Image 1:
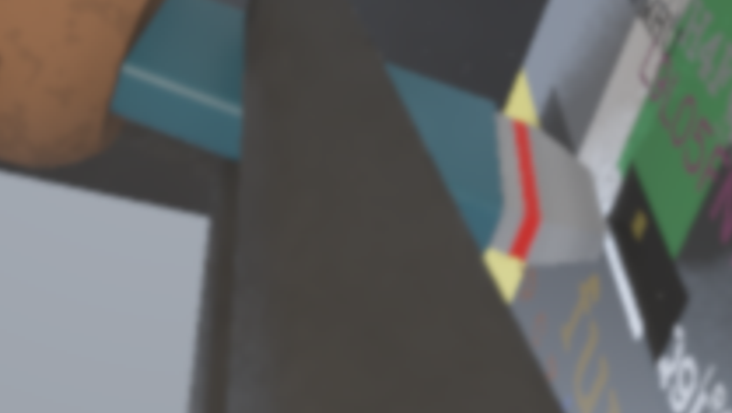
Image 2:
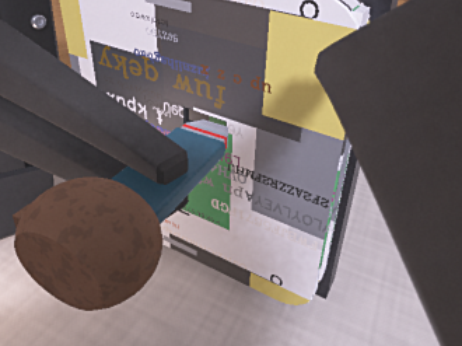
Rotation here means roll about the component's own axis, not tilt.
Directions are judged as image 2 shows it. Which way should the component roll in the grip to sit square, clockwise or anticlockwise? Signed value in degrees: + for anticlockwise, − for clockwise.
0.9
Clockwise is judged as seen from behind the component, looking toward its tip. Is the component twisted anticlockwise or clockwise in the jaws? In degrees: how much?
clockwise, 0.9°
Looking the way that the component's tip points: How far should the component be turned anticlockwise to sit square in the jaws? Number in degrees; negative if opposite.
0.9
